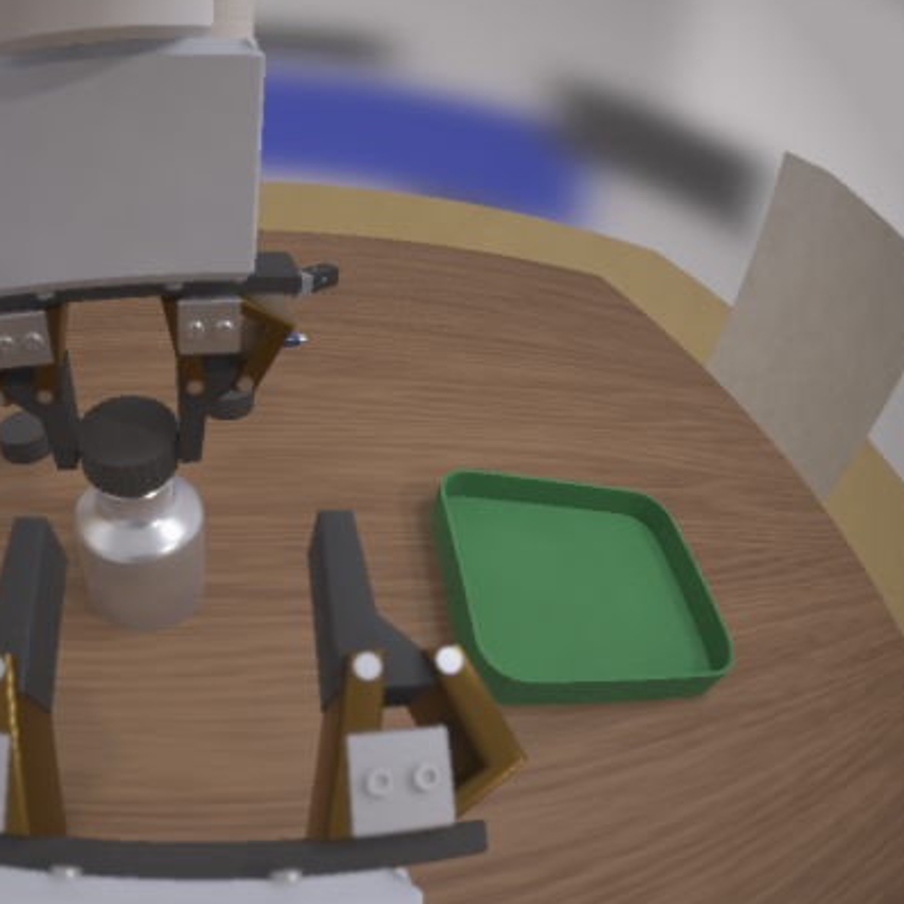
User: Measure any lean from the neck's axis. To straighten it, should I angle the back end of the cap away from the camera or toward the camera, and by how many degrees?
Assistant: Away from the camera, 8 degrees
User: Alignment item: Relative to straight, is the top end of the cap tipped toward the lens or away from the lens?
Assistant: The top end is tipped 8° toward the lens.
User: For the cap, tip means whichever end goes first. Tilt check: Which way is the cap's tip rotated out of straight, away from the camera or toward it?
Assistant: The tip is rotated 8° away from the camera.
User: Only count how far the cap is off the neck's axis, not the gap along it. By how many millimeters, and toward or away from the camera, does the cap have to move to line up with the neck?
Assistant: 3 mm away from the camera.
